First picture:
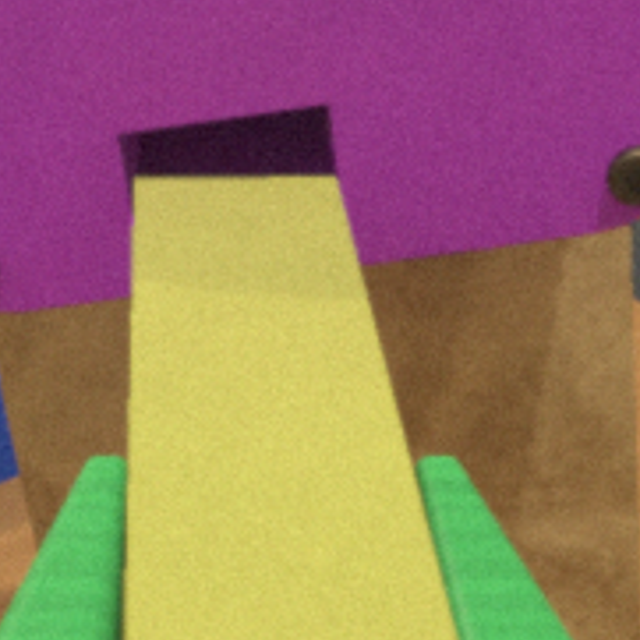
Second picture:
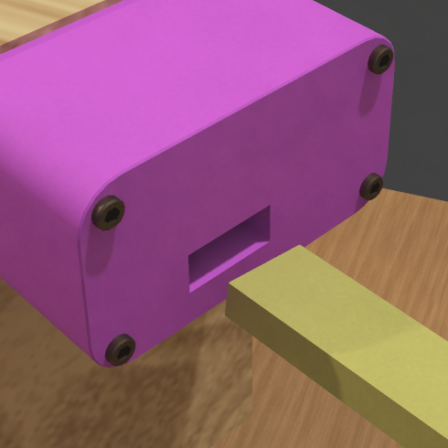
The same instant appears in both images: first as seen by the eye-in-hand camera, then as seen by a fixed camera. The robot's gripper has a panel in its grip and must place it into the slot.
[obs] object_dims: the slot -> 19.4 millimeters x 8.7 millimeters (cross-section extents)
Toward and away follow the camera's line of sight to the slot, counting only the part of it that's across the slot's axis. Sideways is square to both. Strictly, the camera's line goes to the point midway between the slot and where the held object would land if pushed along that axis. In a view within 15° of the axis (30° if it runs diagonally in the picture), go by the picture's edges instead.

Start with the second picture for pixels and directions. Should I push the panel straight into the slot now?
Not yet. Roll the panel 8° anticlockwise, as seen from its tail end. Shift the panel 1 mm toward the top of the picture and 2 mm nearer to the camera. Then push it straight in.
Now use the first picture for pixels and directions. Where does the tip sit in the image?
(234, 214)
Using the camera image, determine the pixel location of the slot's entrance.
(229, 164)
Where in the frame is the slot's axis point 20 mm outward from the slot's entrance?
(233, 245)
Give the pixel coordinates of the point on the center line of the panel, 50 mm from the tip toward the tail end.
(266, 486)
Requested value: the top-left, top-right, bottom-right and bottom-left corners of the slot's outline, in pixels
(117, 133), (329, 103), (340, 195), (133, 223)
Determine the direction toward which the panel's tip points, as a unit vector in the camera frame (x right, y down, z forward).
[-0.03, -0.50, 0.87]
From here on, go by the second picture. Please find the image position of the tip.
(262, 278)
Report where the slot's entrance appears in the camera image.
(230, 248)
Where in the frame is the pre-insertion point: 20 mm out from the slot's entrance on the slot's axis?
(312, 306)
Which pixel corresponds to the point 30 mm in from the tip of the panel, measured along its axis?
(396, 371)
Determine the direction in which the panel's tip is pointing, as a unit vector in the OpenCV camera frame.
[-0.71, -0.40, 0.58]
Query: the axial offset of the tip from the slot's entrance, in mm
8 mm
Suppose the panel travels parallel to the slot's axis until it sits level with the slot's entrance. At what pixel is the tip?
(230, 256)
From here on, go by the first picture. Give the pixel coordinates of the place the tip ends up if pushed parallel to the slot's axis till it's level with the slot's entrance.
(233, 184)
